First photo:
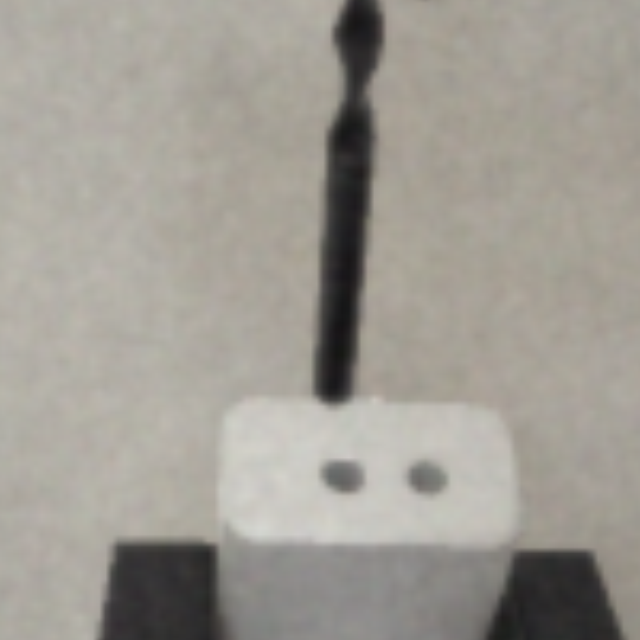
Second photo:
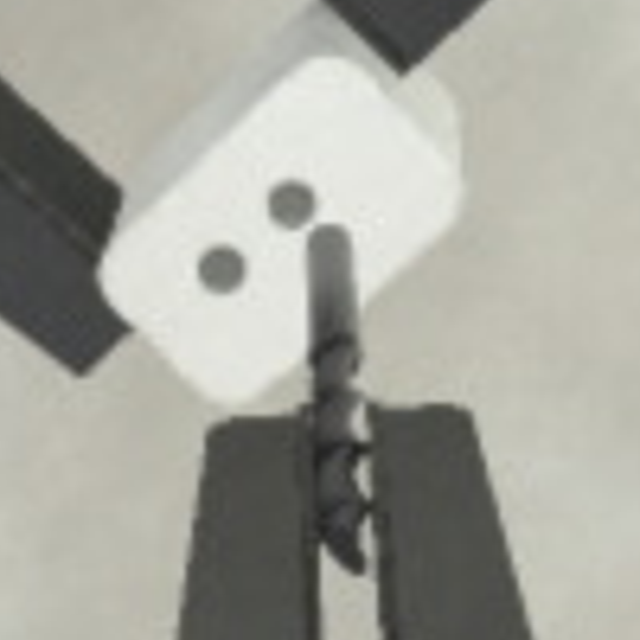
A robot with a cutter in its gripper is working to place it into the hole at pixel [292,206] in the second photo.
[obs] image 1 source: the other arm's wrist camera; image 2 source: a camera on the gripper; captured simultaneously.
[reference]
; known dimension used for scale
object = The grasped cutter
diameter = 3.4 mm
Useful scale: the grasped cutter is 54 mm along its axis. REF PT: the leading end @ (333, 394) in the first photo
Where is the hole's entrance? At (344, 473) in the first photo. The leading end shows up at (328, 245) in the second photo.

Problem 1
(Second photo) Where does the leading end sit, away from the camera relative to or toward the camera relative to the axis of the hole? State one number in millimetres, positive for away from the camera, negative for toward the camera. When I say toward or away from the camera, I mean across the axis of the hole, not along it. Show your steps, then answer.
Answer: The second photo: leading end at (328, 245), hole at (292, 206)
The first photo: leading end at (333, 394), hole at (344, 473)
Let g be the gap along the axis, d the offset away from the second photo's camera, and s the offset to the right in the second photo
s ≈ 2.9 mm
In the second photo it looks 2.2 mm out along the axis: 0.27 g + 0.96 d - 0.03 s = 2.2
In the first photo it looks 6.1 mm out along the axis: 0.66 g + 0.58 d + 0.48 s = 6.1
Solving: g = 6.7 mm, d = 0.5 mm
Final answer: 0.5
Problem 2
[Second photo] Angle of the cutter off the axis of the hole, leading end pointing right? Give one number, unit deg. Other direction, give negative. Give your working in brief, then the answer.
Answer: Leading end at (328, 245)
50 mm back along its center line: (344, 519)
If it were straight, that would be at (303, 526)
The difference has a component of 40.4 px right
At about 19.55 px/mm, that's 40.4 / 19.55 = 2.1 mm
Its tail end leans asin(2.1 / 50) = 2° that way, so its leading end points left
Final answer: -2
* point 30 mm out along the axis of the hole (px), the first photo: (387, 186)
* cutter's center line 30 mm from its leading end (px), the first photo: (355, 76)
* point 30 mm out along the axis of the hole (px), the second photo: (272, 342)
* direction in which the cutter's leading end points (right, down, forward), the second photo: [0.05, -0.43, 0.90]
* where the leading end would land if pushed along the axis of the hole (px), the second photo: (331, 217)
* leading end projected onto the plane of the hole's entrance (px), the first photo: (325, 449)
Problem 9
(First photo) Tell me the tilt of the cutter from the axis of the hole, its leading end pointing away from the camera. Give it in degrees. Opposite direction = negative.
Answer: -1
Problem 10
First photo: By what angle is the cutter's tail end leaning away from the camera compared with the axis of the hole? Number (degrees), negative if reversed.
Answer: 1
